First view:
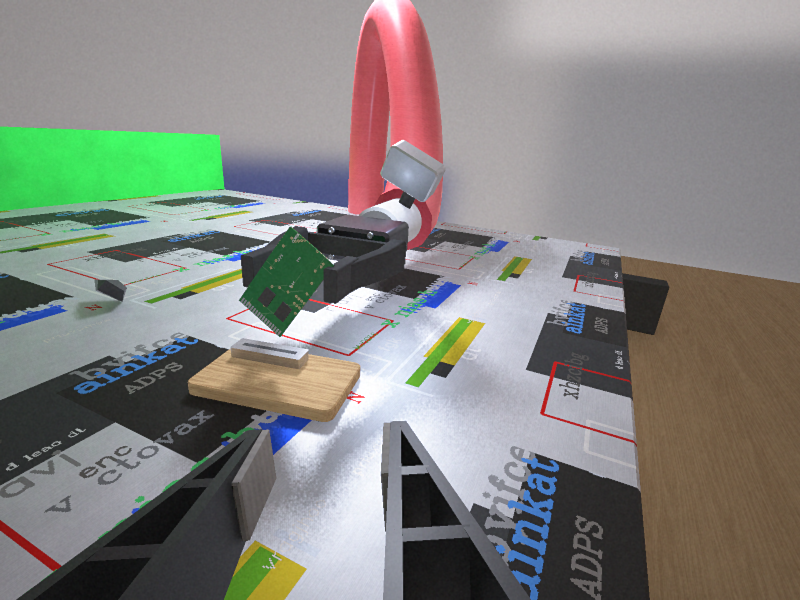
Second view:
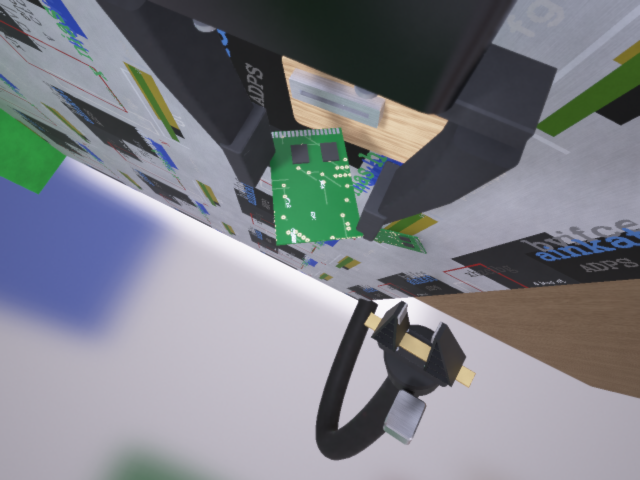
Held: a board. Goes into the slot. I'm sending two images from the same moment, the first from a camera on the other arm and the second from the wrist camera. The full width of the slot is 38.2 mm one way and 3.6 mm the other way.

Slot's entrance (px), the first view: (269, 348)
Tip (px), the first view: (259, 318)
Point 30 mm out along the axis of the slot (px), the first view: (266, 306)
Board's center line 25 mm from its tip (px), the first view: (280, 289)
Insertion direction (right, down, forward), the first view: [-0.06, 0.93, 0.37]
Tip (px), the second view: (304, 130)
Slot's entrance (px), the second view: (333, 103)
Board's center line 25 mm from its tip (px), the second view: (310, 171)
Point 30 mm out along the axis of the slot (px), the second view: (307, 152)
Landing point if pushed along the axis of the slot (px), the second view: (322, 98)
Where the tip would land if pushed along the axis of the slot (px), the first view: (261, 346)
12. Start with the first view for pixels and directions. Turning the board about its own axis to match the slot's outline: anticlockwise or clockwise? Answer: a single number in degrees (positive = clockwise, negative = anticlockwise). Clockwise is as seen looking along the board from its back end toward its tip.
-5
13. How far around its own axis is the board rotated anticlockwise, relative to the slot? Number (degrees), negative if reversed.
-5
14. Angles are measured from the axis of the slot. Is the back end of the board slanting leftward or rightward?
It slants rightward.
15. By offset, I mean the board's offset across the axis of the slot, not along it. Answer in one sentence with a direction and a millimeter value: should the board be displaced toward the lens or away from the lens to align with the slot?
It should be displaced 4 mm toward the lens.
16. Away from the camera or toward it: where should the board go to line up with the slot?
Toward it
